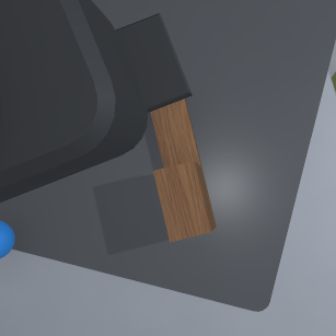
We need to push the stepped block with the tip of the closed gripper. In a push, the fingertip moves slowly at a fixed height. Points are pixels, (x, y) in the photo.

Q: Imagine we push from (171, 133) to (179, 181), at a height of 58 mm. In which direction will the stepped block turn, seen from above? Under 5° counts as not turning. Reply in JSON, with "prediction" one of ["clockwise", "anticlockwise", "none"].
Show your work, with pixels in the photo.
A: In the photo, it goes mostly down.
The center of mass is at (184, 186). Projected to the push's height, it's at (179, 185).
The push's line passes through the center of mass.
Pushing down, through the center of mass, slides it with almost no turn.
Answer: {"prediction": "none"}
